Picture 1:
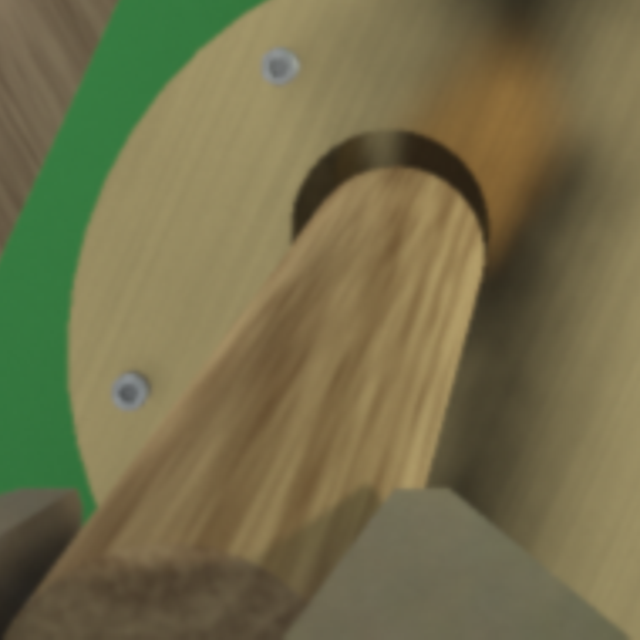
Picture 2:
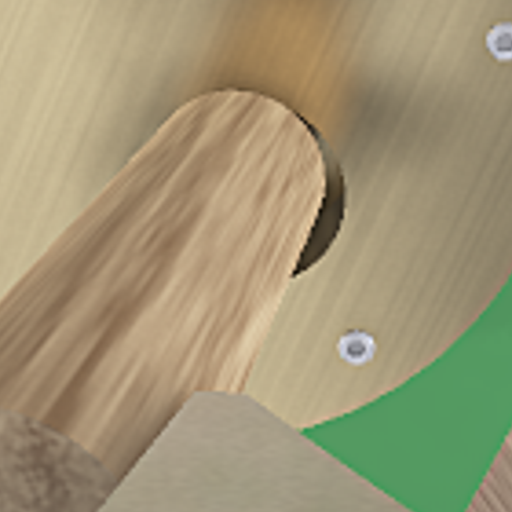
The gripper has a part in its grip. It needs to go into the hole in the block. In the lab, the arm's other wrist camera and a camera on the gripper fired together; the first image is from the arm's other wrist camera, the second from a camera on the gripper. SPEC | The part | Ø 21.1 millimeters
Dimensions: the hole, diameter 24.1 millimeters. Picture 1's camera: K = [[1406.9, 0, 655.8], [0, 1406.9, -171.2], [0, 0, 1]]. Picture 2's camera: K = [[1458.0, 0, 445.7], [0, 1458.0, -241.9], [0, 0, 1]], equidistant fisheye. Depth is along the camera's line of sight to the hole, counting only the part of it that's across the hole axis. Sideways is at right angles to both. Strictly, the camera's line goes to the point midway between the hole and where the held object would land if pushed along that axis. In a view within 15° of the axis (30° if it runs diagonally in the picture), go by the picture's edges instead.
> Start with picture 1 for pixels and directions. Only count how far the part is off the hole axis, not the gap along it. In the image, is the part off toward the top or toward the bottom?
Bottom
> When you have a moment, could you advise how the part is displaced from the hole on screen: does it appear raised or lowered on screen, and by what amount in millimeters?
Lowered, 2.8 mm
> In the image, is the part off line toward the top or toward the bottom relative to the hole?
Toward the bottom
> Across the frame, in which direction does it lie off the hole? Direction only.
right
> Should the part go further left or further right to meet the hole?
left
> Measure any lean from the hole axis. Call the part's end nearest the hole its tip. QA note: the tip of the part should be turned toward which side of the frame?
Right
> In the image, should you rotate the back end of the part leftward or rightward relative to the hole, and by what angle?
Leftward, 2°
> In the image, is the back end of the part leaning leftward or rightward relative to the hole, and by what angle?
Rightward, 2°
